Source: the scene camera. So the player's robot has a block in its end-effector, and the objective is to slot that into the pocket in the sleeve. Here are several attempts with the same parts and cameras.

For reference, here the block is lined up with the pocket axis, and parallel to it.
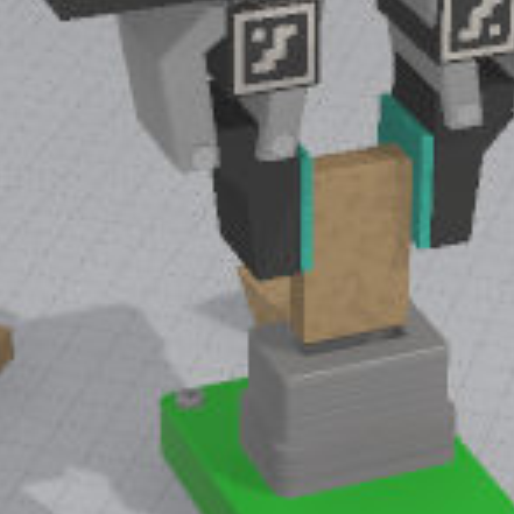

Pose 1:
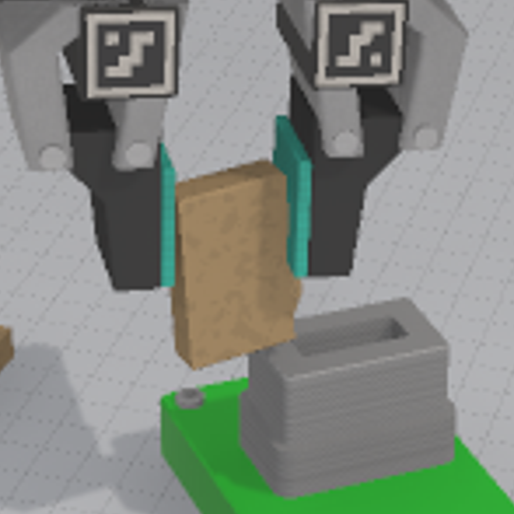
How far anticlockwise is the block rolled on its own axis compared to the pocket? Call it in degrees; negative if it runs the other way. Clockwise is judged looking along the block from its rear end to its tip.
5
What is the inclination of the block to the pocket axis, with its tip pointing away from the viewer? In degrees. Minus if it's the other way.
1
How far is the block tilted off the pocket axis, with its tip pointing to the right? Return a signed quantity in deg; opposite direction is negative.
3
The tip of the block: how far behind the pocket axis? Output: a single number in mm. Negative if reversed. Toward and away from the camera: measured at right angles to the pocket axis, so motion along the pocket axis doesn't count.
-9.5
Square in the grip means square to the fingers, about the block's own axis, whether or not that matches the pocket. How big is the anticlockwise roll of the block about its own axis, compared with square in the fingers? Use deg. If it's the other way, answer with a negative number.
14
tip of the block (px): (235, 347)
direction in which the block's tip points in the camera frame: [0.01, 0.80, 0.60]

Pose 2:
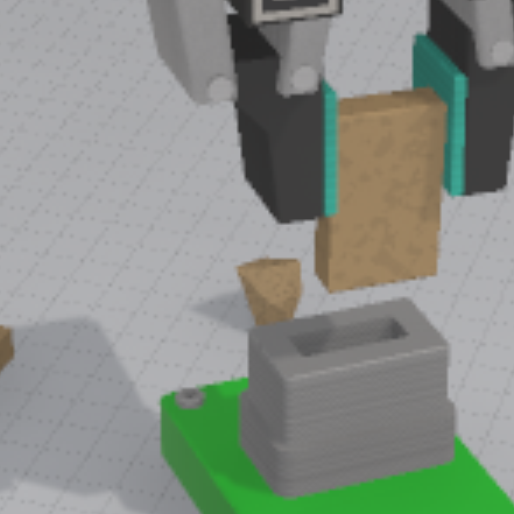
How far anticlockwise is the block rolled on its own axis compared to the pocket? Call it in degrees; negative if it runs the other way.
-2
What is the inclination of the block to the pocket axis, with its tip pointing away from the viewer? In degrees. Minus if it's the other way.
2
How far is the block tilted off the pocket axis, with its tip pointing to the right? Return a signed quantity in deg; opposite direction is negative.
-1
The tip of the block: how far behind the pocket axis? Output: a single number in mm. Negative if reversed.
-11.0
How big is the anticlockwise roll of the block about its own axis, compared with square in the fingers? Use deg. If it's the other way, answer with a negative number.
1
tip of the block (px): (375, 276)
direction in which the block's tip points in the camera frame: [-0.06, 0.79, 0.60]

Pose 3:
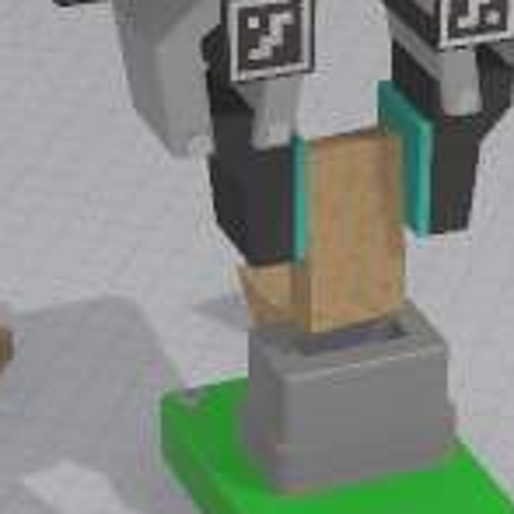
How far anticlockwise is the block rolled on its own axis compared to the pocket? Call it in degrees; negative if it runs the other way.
10
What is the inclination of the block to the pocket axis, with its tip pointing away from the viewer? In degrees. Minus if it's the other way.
-9
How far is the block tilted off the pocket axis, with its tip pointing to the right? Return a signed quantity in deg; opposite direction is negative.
2
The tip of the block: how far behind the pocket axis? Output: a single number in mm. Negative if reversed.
0.0
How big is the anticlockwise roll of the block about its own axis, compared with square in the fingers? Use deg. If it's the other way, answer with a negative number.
10
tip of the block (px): (348, 319)
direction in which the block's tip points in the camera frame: [0.01, 0.90, 0.45]

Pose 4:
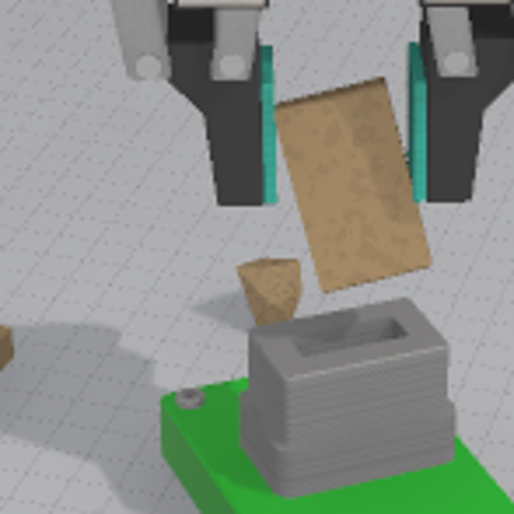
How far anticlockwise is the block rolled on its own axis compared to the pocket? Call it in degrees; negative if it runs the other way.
-21
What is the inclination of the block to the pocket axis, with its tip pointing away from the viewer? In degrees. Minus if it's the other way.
-13
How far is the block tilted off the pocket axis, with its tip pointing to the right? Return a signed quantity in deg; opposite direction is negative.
16
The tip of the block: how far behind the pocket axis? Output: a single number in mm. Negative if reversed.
-1.6
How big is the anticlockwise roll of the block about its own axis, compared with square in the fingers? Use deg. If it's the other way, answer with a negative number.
-2
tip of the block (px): (377, 276)
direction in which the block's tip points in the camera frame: [0.24, 0.89, 0.39]
